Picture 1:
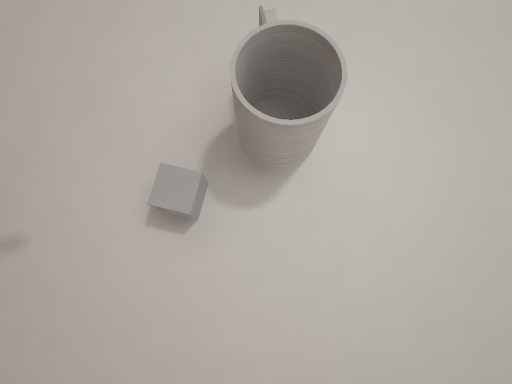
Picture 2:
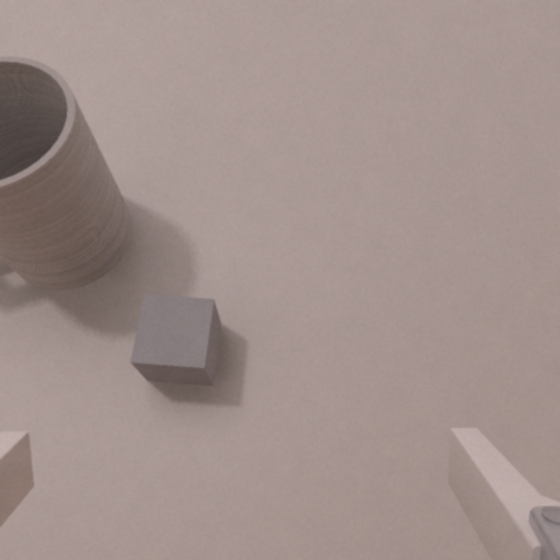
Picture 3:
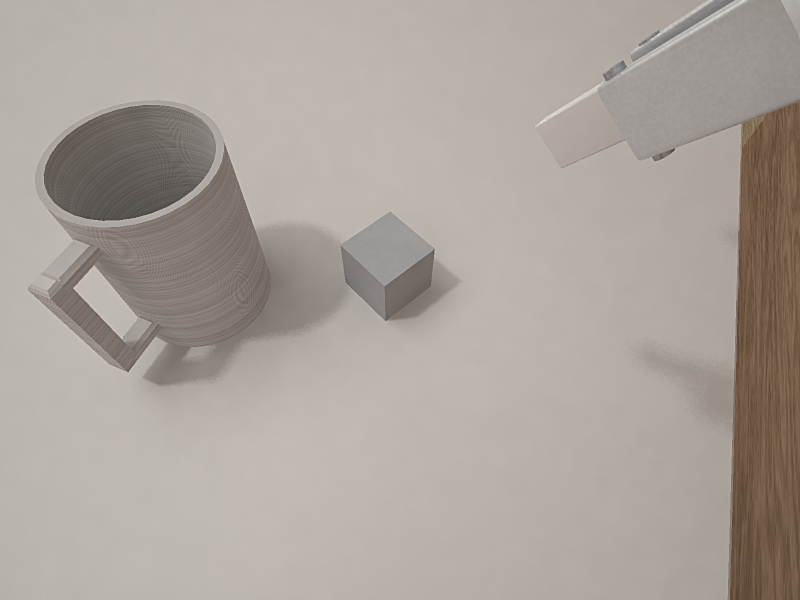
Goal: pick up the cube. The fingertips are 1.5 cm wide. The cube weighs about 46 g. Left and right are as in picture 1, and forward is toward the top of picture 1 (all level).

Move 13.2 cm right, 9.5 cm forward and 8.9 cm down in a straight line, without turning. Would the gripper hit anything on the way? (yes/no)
no
